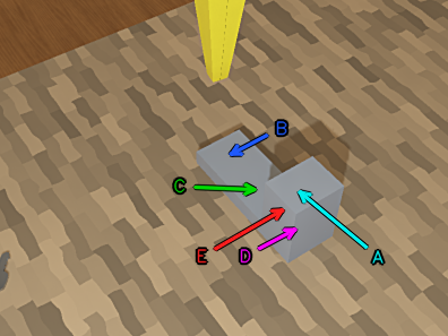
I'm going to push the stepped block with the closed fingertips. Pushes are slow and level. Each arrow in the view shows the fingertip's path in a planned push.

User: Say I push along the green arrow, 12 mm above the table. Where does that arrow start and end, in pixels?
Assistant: From (195, 187) to (254, 189)

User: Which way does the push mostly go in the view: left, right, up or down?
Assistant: right

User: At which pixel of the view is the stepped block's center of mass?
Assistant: (280, 198)

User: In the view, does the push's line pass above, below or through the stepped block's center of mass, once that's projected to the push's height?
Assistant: Above it

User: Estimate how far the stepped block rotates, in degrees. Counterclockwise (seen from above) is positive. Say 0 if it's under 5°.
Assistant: -21
